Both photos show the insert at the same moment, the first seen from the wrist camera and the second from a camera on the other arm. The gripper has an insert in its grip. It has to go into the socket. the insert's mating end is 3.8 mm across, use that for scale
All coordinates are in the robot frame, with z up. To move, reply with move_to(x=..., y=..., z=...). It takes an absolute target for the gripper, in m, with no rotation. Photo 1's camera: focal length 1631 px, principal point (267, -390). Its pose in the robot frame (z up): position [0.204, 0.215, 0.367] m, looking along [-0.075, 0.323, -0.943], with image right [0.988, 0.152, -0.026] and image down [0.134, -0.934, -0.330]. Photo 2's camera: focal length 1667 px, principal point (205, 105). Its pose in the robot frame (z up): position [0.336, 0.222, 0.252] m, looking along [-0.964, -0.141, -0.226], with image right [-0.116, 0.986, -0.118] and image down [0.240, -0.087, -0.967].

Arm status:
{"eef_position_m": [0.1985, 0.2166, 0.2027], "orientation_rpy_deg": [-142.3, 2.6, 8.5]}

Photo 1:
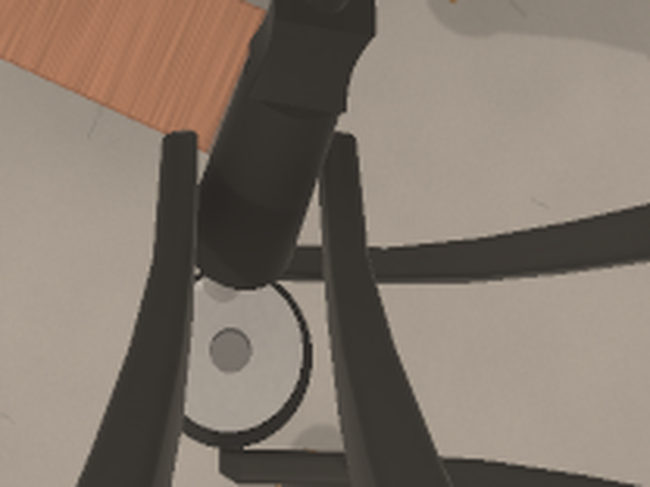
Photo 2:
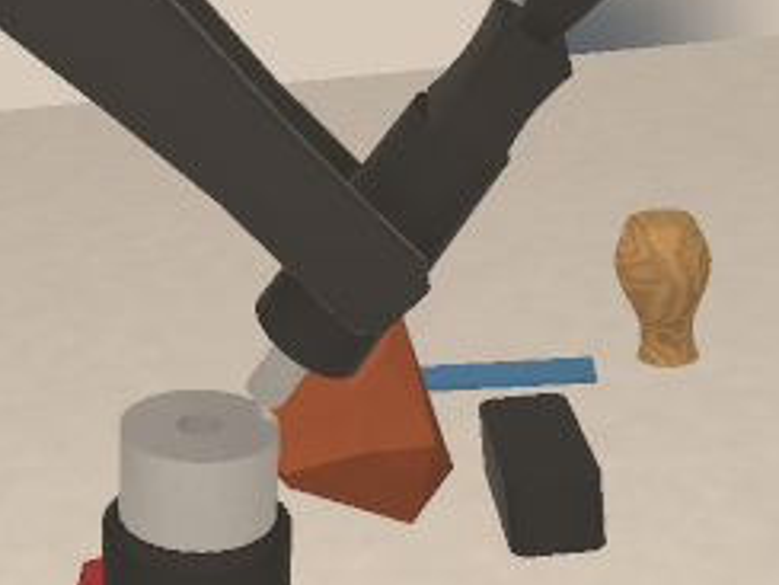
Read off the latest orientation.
[-142.3, 2.6, 8.5]

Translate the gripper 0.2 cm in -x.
move_to(x=0.1965, y=0.2166, z=0.2027)

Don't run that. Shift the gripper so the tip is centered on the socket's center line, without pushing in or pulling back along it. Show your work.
Now at [0.1985, 0.2166, 0.2027]
Move by [0.0018, -0.0055, 0.0007]
x: 0.1985 + 0.0018 = 0.2003
y: 0.2166 - 0.0055 = 0.2111
z: 0.2027 + 0.0007 = 0.2034
Answer: move_to(x=0.2003, y=0.2111, z=0.2034)
